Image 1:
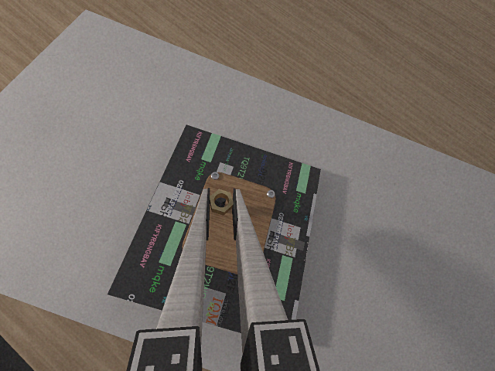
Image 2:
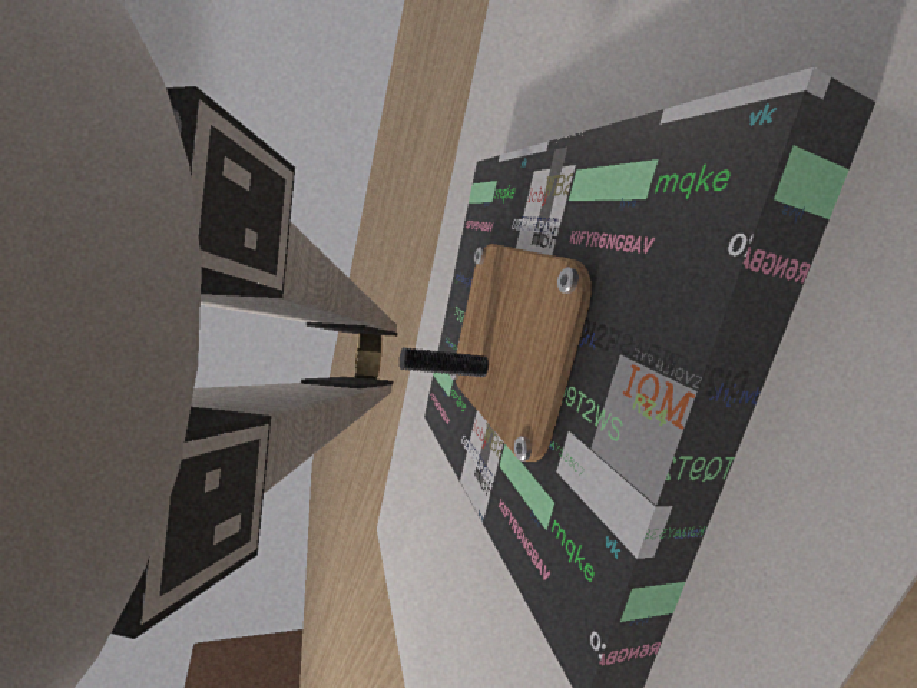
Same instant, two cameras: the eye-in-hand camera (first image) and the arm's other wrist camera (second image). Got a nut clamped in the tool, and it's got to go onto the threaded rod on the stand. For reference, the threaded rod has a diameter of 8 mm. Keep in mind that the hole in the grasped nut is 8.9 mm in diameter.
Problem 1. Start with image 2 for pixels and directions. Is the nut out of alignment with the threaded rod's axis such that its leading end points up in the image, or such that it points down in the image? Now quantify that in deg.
0 degrees

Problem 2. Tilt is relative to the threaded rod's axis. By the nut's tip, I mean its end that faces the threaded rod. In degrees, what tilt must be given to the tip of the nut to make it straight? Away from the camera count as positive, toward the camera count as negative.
+6°

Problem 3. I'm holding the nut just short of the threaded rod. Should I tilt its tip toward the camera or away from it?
Away from the camera.

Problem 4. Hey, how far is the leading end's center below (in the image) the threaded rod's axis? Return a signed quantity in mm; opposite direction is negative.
0

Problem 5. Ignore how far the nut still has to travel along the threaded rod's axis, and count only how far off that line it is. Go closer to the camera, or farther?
Farther.

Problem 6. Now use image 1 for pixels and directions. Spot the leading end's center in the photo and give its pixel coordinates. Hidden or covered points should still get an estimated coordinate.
[221, 204]

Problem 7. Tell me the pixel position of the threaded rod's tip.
[221, 196]

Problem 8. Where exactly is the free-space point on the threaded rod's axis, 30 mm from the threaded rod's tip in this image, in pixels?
[224, 181]

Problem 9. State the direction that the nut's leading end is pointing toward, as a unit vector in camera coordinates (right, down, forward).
[-0.15, 0.43, 0.89]

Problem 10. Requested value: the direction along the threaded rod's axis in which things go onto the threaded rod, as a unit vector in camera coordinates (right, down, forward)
[-0.16, 0.34, 0.93]

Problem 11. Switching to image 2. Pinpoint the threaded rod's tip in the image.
[401, 358]

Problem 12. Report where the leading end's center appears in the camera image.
[379, 357]

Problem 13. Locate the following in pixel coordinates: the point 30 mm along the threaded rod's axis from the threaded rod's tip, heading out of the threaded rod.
[306, 349]

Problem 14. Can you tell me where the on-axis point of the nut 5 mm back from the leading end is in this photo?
[362, 356]

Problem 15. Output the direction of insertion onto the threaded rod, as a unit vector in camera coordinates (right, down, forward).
[0.93, 0.12, 0.36]

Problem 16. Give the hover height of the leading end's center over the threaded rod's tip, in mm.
9 mm

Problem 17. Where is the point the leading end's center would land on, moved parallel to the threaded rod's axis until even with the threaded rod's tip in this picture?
[407, 360]

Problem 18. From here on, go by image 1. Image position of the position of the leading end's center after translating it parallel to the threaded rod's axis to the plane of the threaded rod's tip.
[220, 207]
